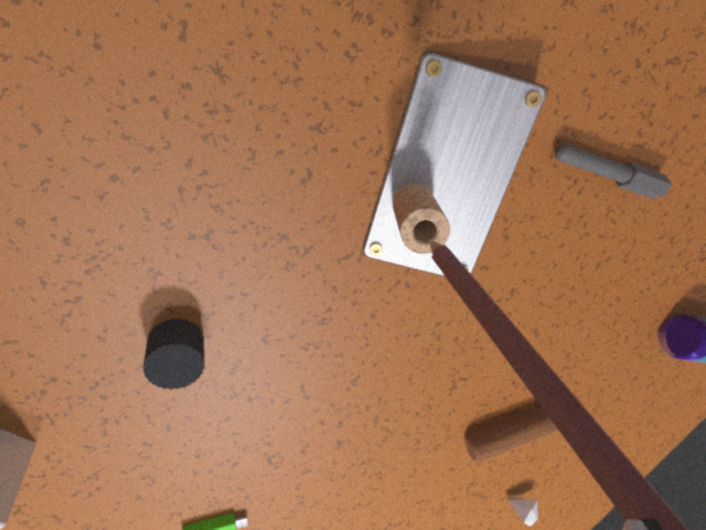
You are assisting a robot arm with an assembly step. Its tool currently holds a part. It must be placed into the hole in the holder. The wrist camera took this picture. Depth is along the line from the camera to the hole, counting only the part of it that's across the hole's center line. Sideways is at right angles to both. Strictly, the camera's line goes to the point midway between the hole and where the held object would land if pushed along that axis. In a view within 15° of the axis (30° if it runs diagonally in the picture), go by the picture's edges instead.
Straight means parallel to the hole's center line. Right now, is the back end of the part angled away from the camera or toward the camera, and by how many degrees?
Away from the camera, 8 degrees

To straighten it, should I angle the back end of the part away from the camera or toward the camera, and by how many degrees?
Toward the camera, 8 degrees

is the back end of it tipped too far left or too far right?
right

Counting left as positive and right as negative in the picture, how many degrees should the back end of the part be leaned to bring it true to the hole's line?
8°
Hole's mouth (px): (425, 231)
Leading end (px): (430, 240)
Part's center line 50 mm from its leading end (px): (491, 317)
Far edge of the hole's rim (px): (429, 241)
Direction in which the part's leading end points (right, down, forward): [-0.18, -0.46, 0.87]
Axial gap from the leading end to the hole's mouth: 10 mm
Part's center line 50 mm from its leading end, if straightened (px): (460, 309)
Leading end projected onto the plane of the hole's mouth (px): (426, 231)
